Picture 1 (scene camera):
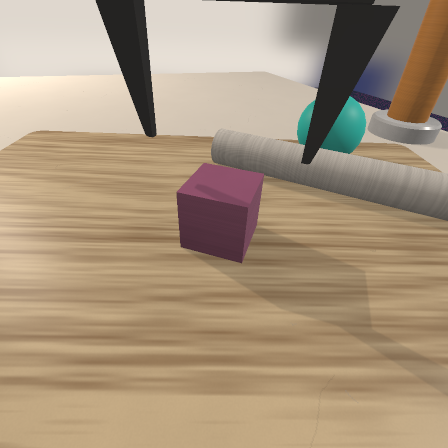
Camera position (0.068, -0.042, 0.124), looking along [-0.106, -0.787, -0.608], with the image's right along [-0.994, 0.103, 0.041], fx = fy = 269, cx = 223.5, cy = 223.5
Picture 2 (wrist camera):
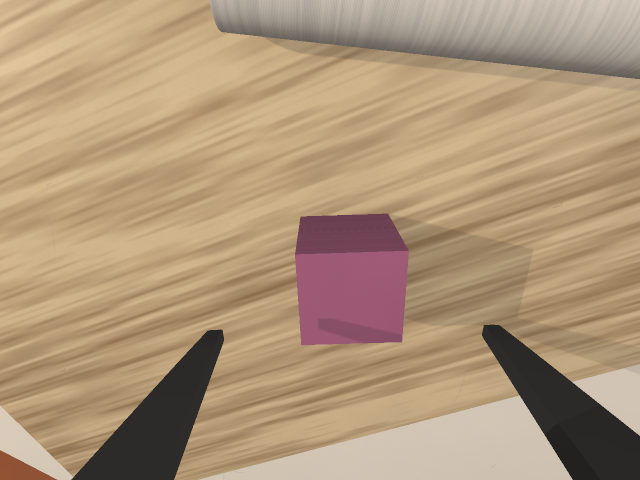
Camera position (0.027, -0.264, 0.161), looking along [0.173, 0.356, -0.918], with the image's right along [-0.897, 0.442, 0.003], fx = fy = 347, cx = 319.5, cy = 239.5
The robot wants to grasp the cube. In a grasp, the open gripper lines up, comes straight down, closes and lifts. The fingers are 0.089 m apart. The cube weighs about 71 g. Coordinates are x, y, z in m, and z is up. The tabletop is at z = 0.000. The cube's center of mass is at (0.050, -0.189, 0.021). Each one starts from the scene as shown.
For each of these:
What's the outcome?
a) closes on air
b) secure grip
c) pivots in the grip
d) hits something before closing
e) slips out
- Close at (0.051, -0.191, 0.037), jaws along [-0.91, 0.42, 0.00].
b
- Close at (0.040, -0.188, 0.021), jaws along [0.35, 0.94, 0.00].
b
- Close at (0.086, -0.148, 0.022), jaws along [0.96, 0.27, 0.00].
d
